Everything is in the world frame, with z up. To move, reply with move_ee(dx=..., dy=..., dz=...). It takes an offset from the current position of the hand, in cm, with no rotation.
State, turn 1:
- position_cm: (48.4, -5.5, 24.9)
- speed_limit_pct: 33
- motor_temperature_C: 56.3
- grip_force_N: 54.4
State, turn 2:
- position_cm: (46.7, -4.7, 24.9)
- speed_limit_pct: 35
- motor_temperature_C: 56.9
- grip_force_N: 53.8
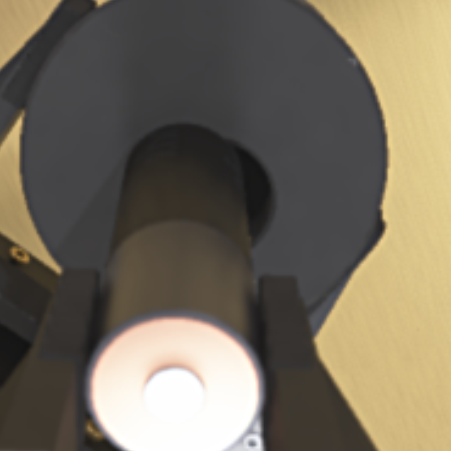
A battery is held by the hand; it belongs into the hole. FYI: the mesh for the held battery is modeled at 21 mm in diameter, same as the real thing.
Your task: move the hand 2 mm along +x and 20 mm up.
move_ee(dx=0.2, dy=0.0, dz=2.0)
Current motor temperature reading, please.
56.9 C
